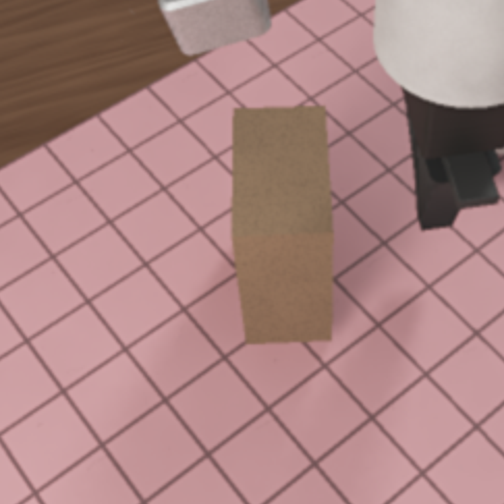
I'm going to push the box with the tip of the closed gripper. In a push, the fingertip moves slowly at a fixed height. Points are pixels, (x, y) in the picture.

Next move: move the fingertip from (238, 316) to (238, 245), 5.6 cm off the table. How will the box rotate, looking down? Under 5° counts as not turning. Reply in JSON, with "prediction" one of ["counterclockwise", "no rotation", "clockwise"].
{"prediction": "clockwise"}
